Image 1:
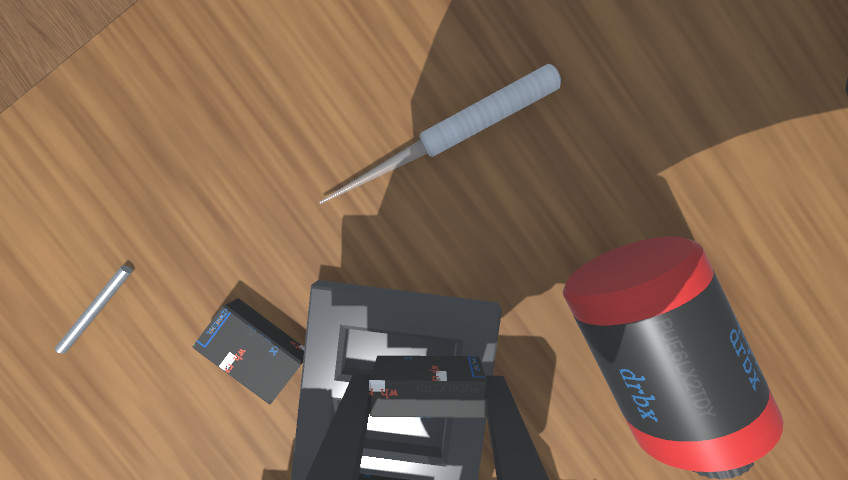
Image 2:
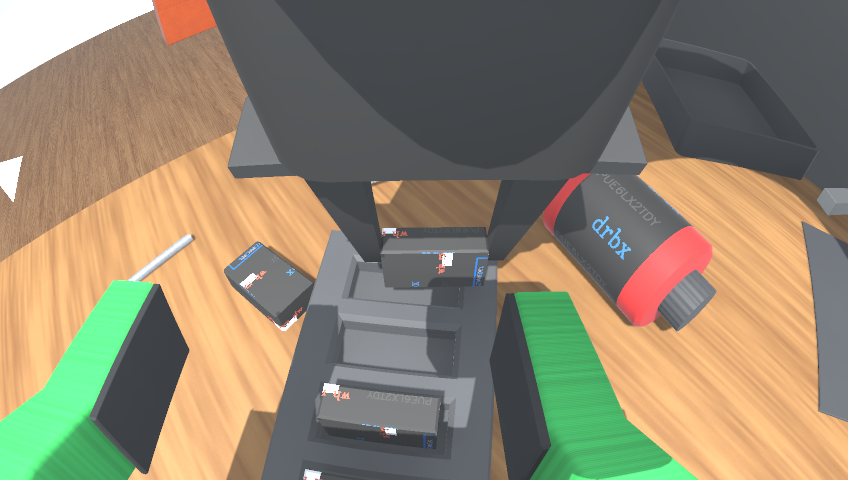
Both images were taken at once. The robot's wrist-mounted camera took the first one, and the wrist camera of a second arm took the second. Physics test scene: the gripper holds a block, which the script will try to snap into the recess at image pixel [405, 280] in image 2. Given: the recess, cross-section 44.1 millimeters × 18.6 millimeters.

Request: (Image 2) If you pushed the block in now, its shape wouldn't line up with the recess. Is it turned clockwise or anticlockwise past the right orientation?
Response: It's turned anticlockwise past it.

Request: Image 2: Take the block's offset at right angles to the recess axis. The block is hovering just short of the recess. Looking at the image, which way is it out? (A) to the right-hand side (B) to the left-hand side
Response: A

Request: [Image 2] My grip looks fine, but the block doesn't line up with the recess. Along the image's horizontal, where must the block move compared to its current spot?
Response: To the left of it.

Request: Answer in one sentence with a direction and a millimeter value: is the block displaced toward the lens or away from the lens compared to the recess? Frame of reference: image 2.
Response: It is displaced 2 mm toward the lens.

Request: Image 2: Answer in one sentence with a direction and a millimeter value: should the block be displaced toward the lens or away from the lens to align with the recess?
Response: It should be displaced 2 mm away from the lens.
